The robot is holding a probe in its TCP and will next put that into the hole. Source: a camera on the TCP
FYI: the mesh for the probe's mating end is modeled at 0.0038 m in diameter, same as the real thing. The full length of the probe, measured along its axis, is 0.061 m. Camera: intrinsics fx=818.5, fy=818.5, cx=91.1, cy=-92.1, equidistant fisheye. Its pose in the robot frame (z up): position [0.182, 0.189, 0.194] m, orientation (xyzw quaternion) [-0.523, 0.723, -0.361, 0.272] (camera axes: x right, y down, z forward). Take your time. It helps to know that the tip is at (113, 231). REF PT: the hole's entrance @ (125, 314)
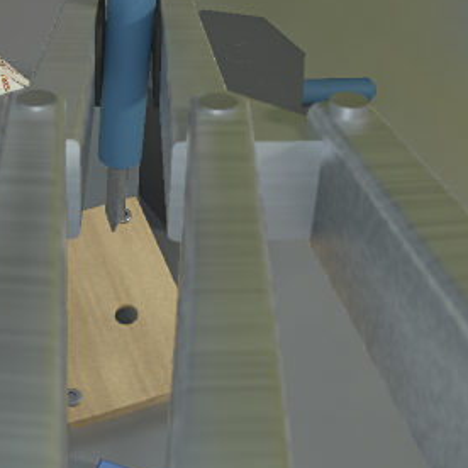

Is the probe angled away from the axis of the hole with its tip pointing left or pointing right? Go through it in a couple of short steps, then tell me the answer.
Tip at (113, 231)
50 mm back along its center line: (130, 15)
If it were straight, that would be at (114, 60)
The difference has a component of 15.3 px right
At about 6.34 px/mm, that's 15.3 / 6.34 = 2.4 mm
Its top leans asin(2.4 / 50) = 3° that way, so its tip points left
=> left
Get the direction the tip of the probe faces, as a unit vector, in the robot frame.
[-0.20, 0.12, -0.97]
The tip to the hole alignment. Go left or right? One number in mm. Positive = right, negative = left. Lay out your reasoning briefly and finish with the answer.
Tip at (113, 231), hole at (125, 314)
Gap along the axis ≈ 39.4 mm
Pushed straight in, it lands at (112, 314)
Its miss has a component of 13.4 px left
Scale that way ≈ 4.26 px/mm
Offset = 13.4 / 4.26 = 3.1 mm
=> 3.1
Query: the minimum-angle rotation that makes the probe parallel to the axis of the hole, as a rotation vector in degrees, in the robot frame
[-7, -12, 0]
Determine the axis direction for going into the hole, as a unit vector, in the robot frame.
[0.00, 0.00, -1.00]
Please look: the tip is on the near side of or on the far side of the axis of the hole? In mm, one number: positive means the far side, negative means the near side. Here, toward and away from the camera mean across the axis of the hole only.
-0.3
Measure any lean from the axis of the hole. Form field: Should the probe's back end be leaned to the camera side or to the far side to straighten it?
The back end should be leaned 13° to the camera side.
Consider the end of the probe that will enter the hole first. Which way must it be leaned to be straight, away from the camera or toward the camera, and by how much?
Away from the camera, 13°
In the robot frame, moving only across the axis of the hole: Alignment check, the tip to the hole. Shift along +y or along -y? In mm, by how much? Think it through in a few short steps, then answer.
Move right ≈ 3.1 mm, along [-0.34, -0.94, 0.00]
Move to the far side ≈ 0.3 mm, along [0.94, -0.34, 0.00]
y: 3.1 × -0.94 + 0.3 × -0.34 = -3.0 mm
=> -y, 3.0 mm
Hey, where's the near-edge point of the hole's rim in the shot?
(125, 324)
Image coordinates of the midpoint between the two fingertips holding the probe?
(128, 29)
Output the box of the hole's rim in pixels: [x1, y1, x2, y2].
[114, 304, 137, 324]
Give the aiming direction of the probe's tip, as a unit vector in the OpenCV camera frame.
[-0.04, 0.92, 0.39]
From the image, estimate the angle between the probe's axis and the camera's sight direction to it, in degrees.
44°
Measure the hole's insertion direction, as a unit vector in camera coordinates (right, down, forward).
[0.02, 0.81, 0.59]
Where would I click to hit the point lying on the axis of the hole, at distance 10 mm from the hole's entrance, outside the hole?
(126, 295)
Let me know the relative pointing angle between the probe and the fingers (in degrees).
79°
